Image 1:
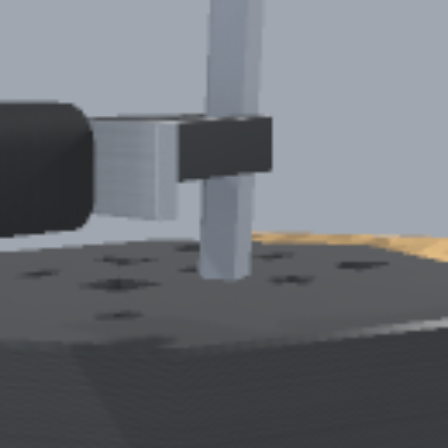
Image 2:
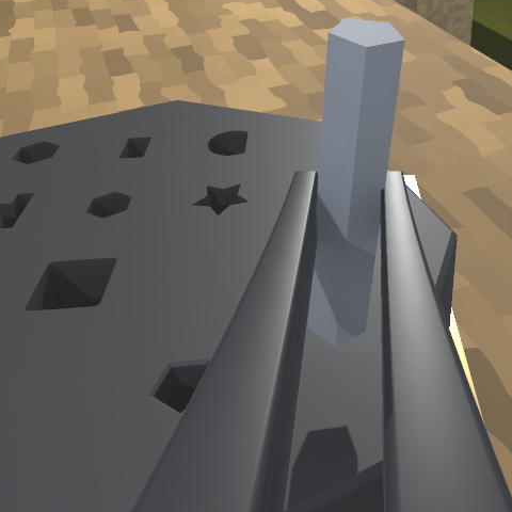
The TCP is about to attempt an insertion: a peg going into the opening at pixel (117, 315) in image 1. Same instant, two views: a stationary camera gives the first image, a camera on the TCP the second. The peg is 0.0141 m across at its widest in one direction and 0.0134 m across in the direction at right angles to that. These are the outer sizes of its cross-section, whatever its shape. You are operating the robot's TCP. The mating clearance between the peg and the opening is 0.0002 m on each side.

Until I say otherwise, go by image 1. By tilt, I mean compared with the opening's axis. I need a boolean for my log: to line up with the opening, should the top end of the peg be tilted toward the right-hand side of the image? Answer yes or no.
no
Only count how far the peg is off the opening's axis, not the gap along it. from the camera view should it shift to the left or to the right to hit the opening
to the left
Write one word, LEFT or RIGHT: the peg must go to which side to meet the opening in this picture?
LEFT
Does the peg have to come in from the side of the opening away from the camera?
No
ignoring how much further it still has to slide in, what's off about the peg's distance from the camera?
it's too close
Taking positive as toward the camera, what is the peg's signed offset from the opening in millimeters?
+25.2 mm
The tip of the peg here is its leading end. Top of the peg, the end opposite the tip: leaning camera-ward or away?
Camera-ward
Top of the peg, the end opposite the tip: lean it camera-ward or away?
Away
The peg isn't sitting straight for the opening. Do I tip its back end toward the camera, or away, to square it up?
Away
